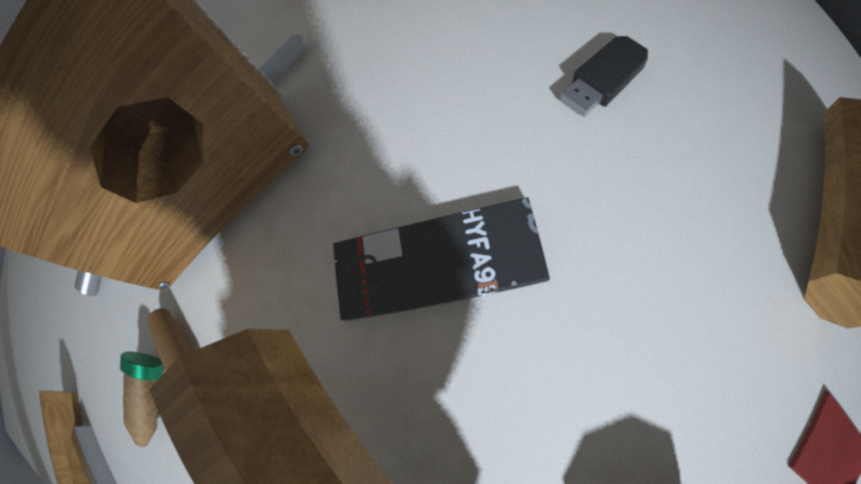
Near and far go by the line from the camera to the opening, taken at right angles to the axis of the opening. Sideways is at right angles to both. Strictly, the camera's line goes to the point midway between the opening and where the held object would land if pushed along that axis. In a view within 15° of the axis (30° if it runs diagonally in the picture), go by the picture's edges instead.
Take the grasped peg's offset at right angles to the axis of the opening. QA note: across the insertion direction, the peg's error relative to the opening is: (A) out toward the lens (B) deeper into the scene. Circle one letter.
B

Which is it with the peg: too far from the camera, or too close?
Too far from the camera, 10.7 mm.

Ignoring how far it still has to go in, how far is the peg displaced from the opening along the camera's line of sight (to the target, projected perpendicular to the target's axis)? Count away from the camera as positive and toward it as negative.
+10.7 mm

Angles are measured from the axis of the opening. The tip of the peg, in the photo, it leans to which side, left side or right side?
left

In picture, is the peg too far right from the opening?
Yes

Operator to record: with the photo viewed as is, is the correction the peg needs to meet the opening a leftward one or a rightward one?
Leftward
